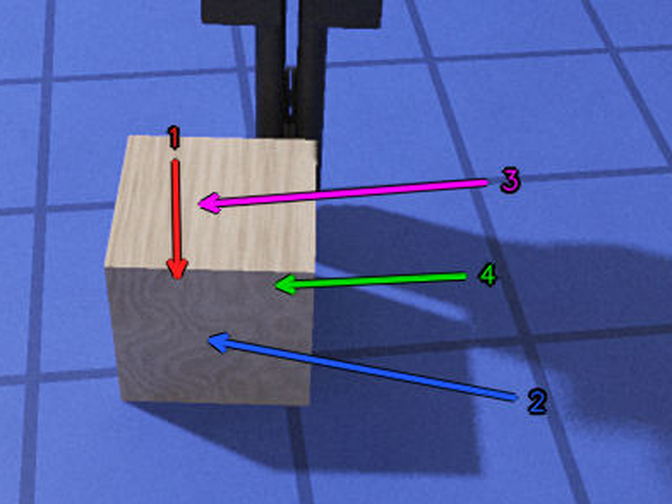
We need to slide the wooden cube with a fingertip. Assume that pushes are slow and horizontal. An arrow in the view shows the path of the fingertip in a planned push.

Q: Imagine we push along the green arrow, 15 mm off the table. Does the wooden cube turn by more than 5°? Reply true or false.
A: false
